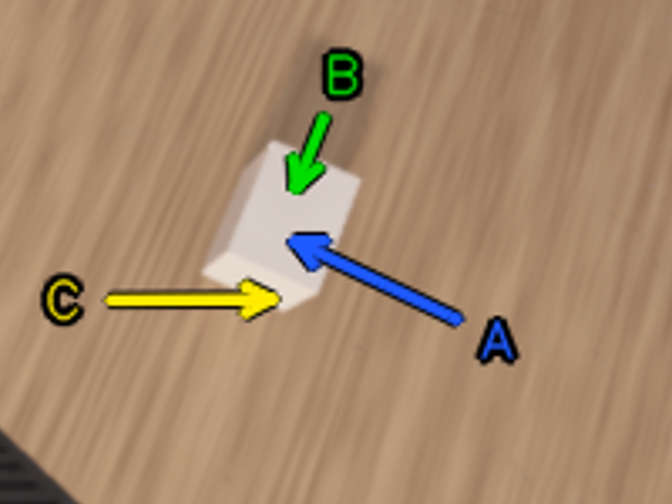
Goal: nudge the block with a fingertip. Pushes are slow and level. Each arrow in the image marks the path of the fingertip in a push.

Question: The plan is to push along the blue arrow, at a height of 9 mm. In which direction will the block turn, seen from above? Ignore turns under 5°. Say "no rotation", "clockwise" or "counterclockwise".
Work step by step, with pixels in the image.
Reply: The push goes from (457, 319) to (295, 241).
In the image, it goes mostly left.
The center of mass is at (278, 227). Projected to the push's height, it's at (273, 231).
The push's line passes through the center of mass.
Pushing left, through the center of mass, slides it with almost no turn.
Answer: no rotation
